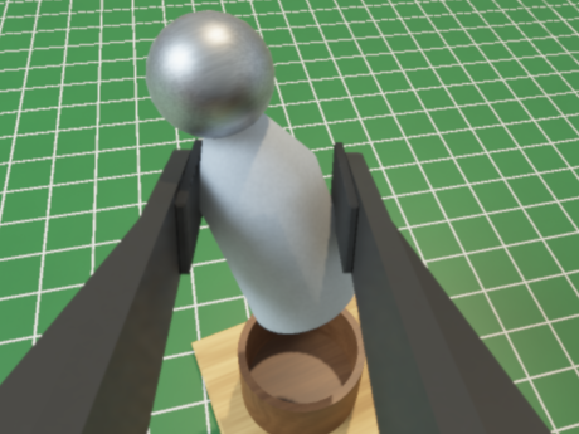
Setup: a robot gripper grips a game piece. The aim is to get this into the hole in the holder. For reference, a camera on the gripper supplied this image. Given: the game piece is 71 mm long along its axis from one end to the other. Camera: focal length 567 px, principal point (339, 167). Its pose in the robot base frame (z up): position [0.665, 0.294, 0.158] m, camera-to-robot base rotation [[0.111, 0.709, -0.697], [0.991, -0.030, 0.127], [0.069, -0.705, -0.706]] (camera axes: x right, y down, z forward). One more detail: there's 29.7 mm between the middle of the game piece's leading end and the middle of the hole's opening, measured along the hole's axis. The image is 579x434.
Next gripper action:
Swing the game piece's back end 20 deg right and 14 deg toward the camera, pivoting on its bottom. Then push it straight in.

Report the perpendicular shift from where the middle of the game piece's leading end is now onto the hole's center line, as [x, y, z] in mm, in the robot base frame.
[-0.4, -0.2, 0.0]

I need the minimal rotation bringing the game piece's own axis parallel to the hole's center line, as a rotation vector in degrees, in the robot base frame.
[-19, 15, 0]

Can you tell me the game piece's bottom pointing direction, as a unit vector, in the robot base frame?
[0.26, 0.32, -0.91]
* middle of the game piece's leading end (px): (305, 290)
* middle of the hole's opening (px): (302, 347)
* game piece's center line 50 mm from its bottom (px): (228, 114)
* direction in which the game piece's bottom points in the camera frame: [0.28, 0.82, 0.50]
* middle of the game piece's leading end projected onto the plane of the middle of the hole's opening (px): (303, 348)
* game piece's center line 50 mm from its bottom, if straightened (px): (312, 140)
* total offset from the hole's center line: 0.5 mm
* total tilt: 24 deg
